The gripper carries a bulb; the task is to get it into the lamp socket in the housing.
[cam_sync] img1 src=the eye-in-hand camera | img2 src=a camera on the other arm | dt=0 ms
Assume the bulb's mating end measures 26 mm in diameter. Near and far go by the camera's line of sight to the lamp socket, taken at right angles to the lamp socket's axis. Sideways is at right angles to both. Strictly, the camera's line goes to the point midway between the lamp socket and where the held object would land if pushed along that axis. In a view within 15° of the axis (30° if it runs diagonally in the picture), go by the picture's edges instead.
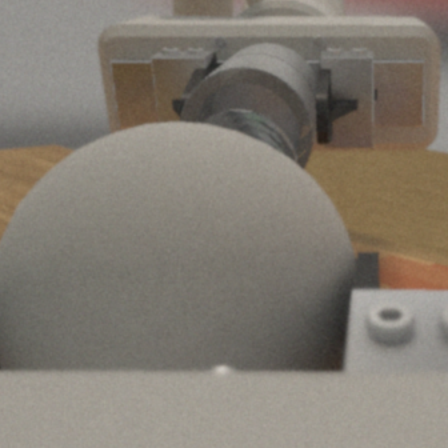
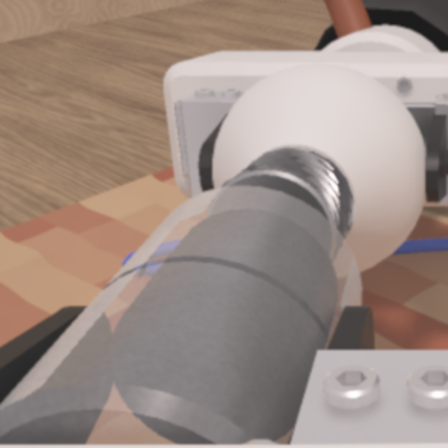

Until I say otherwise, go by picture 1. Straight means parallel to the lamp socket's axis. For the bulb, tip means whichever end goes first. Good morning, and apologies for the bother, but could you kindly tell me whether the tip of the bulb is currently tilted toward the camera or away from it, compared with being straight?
Toward
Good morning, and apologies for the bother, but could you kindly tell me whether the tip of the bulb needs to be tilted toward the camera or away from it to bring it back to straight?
Away
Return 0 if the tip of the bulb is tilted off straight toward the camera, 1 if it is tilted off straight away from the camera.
0
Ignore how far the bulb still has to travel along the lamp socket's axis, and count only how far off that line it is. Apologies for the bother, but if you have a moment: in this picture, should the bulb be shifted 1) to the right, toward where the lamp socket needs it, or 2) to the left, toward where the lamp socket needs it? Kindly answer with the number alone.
2
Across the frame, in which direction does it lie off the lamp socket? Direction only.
right
